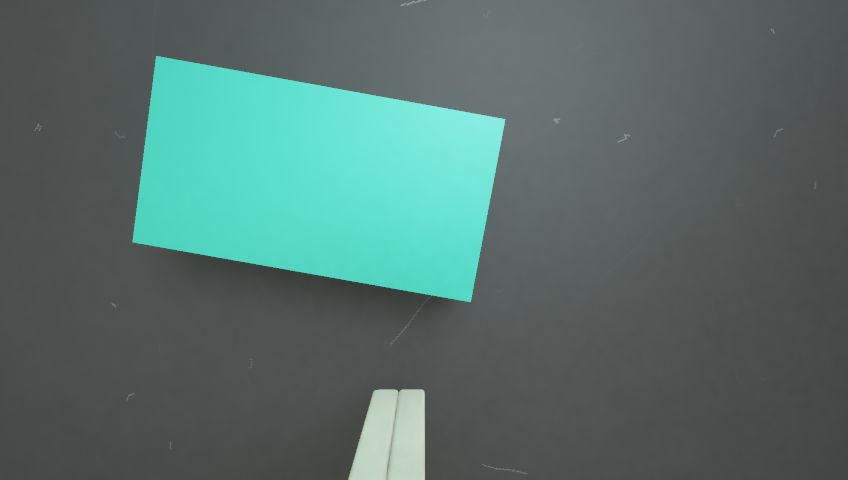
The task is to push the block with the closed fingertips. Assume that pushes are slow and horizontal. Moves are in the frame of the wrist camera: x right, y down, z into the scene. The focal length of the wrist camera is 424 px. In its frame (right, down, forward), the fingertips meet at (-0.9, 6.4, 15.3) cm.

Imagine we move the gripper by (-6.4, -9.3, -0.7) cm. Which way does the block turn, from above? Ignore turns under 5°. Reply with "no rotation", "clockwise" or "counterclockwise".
clockwise
